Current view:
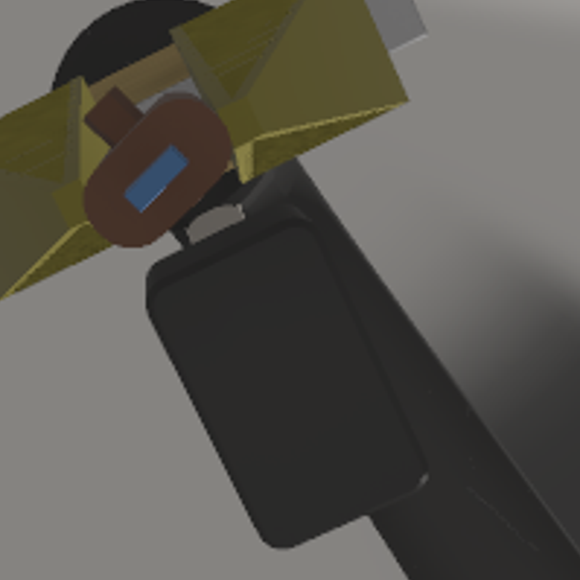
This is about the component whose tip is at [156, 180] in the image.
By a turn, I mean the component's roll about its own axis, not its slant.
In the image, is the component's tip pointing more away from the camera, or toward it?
toward
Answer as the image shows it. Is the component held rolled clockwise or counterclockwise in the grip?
counterclockwise
